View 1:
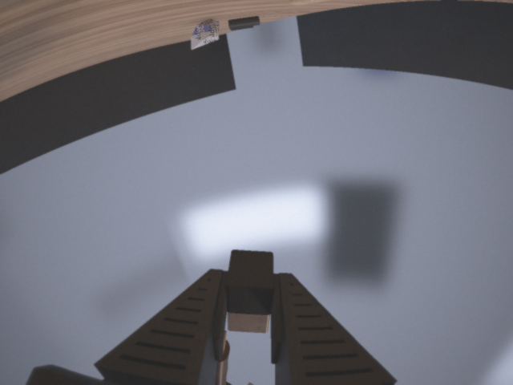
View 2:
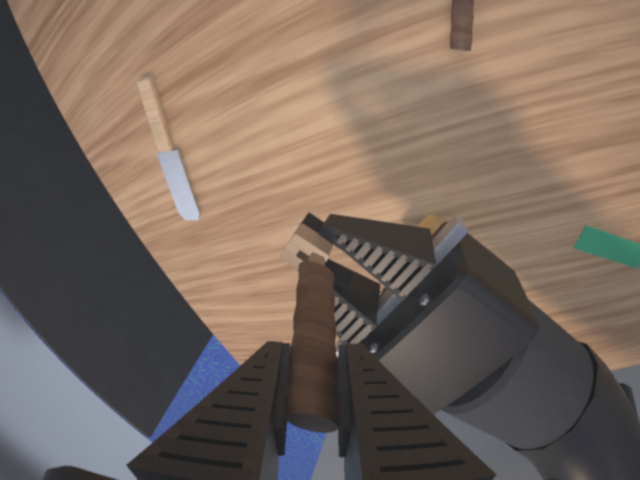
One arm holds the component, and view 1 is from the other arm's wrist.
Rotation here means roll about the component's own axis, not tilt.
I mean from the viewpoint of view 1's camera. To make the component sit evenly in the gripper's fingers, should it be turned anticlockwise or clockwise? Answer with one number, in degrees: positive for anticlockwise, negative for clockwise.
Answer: -26
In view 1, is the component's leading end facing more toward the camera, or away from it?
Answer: toward
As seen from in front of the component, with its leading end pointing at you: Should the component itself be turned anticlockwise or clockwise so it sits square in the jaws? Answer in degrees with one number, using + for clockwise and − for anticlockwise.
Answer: 26
